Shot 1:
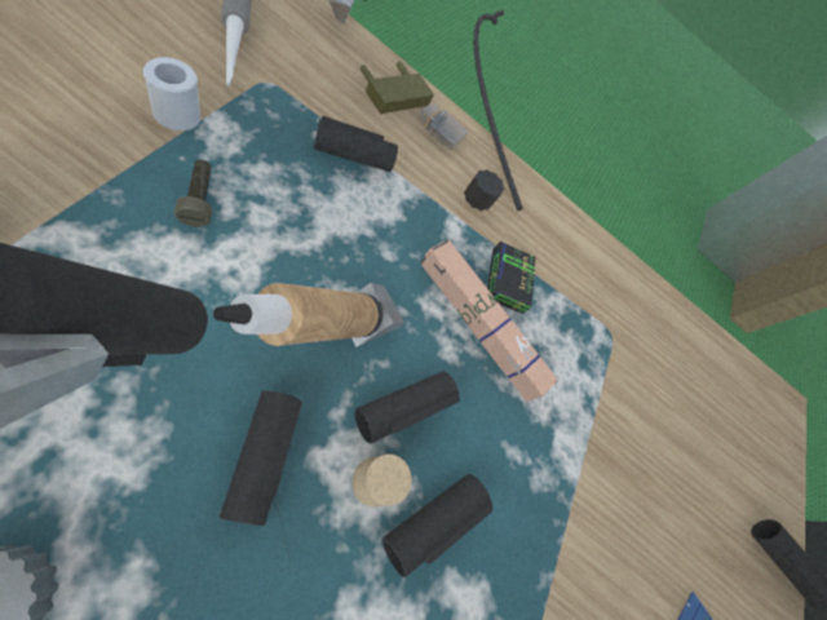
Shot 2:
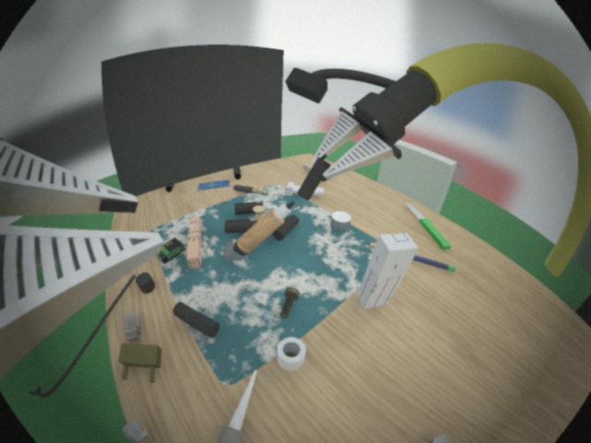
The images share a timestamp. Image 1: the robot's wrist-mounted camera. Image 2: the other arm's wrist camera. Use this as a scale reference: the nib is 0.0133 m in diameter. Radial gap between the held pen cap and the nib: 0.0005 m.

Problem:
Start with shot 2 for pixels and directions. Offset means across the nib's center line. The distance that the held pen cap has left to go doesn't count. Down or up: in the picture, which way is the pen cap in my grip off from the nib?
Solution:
down
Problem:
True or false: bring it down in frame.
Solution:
False
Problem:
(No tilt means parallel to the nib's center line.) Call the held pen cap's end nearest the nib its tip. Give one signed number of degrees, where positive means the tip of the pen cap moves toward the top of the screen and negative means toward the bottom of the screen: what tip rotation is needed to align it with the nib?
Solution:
18
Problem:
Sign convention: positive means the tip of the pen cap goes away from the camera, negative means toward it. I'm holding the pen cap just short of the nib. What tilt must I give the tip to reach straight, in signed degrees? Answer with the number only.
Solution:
-5
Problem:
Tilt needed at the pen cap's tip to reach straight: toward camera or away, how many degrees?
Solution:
Toward, 5°
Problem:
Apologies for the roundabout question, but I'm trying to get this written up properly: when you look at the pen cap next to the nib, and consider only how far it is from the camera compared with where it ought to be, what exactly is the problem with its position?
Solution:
It's too far from the camera
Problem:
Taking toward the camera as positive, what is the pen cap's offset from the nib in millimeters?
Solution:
-2 mm
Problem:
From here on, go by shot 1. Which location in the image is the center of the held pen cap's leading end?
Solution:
(176, 321)
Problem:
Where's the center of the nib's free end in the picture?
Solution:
(218, 313)
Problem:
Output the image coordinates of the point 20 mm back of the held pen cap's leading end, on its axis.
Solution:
(118, 314)
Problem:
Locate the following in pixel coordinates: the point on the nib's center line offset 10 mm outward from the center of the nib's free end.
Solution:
(188, 313)
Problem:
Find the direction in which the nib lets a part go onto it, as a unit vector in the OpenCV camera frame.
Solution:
[0.35, 0.01, 0.94]
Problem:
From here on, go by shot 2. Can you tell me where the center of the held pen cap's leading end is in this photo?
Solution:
(303, 196)
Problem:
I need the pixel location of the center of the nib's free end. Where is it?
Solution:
(293, 201)
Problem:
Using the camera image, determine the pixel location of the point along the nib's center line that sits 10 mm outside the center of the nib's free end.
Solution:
(300, 196)
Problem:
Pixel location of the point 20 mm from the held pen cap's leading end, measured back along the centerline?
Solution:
(312, 181)
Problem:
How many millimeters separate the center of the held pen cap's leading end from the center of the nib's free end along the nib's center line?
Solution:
12 mm
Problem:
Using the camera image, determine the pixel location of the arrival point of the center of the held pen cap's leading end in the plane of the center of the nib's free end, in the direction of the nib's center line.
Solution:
(295, 203)
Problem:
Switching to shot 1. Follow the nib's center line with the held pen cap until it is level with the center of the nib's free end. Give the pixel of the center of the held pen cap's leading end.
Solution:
(212, 321)
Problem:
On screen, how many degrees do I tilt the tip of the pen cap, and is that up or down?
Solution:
5°, up
